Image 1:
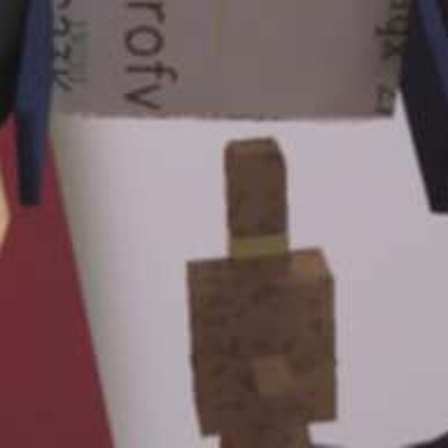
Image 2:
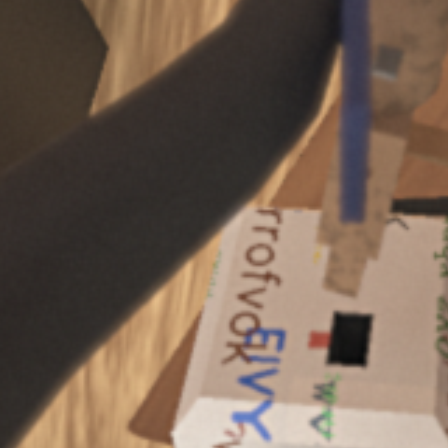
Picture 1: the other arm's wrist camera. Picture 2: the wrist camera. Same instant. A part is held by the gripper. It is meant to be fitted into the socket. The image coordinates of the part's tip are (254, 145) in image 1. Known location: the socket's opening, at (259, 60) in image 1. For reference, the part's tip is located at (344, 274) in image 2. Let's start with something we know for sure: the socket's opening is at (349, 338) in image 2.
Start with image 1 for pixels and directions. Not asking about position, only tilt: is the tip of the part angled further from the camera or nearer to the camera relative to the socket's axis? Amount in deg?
further, 10 degrees
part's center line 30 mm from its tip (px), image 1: (264, 413)
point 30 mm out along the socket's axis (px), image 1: (241, 303)
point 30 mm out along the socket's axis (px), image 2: (332, 118)
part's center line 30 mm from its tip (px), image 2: (391, 63)
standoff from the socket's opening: 9.7 mm
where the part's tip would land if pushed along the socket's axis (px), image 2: (349, 339)
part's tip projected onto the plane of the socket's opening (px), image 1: (260, 60)

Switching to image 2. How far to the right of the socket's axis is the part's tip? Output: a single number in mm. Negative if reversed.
0.0
